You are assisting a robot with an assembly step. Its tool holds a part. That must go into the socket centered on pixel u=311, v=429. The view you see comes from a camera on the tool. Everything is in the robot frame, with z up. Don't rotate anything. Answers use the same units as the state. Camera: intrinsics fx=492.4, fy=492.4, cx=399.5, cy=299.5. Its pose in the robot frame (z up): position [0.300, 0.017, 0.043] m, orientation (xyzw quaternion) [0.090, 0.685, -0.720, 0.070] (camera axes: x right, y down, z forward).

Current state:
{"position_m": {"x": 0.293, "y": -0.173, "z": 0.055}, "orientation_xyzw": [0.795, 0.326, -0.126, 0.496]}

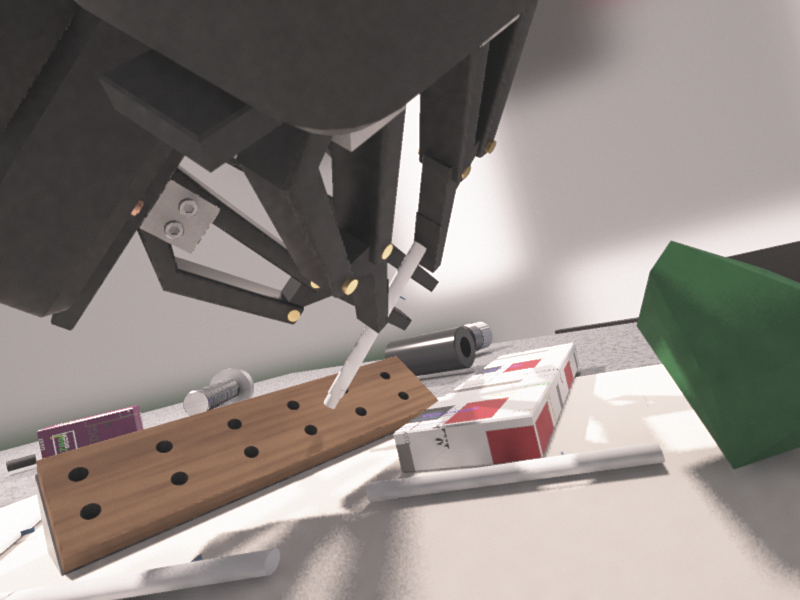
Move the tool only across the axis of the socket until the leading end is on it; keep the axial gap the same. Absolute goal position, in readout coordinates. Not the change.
{"x": 0.298, "y": -0.164, "z": 0.052}

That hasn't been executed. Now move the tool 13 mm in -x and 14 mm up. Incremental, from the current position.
{"x": -0.013, "y": 0.000, "z": 0.014}
